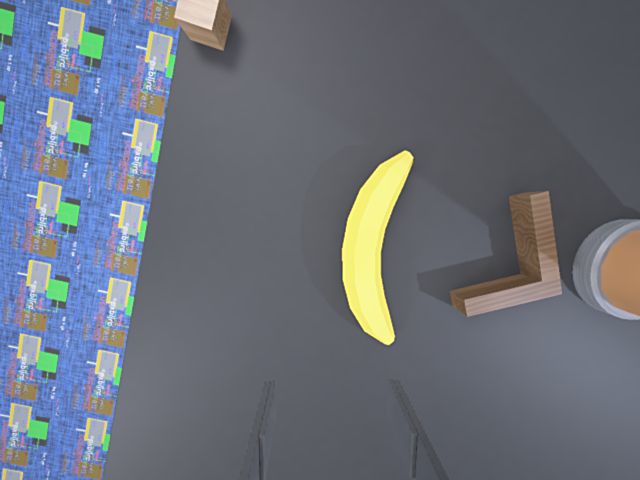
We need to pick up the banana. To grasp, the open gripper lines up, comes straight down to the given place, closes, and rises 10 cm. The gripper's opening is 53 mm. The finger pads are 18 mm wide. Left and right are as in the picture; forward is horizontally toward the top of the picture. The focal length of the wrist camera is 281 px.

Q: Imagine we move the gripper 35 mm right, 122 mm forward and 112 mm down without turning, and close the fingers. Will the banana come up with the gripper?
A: No.

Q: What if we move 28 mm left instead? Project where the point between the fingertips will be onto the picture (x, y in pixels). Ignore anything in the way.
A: (272, 398)

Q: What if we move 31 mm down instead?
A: (328, 361)

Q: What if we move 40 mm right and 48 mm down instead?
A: (388, 345)

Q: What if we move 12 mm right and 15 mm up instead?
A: (362, 420)
